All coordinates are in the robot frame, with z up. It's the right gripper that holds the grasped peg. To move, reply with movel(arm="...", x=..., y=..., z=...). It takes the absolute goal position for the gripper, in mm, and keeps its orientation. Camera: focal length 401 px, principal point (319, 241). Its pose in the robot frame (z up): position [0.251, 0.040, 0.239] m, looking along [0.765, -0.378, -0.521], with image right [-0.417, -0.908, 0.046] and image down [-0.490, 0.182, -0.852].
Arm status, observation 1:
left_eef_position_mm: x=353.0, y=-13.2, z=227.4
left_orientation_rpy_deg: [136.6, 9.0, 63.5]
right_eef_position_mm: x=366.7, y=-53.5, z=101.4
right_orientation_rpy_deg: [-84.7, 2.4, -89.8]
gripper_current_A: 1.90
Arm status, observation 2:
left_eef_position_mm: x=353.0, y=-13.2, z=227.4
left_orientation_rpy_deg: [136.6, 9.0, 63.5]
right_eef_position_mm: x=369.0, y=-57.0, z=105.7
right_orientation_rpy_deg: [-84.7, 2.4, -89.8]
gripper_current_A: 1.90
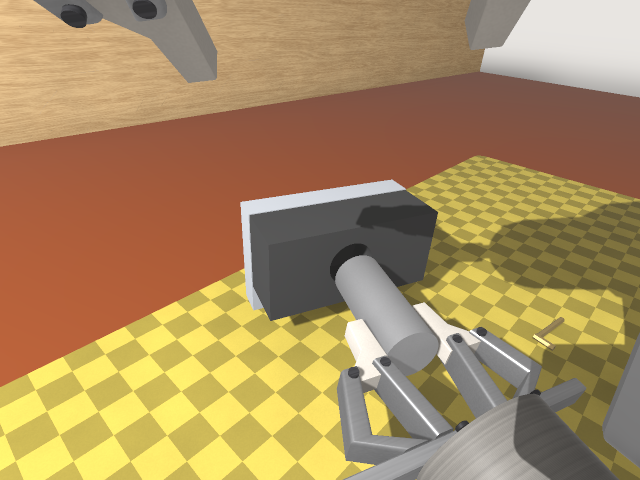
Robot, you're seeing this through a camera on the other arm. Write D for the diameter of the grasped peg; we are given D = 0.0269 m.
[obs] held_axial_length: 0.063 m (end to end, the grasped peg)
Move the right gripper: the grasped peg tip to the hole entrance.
movel(arm="right", x=376.7, y=-56.9, z=108.5)
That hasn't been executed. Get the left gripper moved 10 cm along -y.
movel(arm="left", x=353.0, y=-113.2, z=227.4)
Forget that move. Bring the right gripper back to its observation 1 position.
movel(arm="right", x=366.7, y=-53.5, z=101.4)
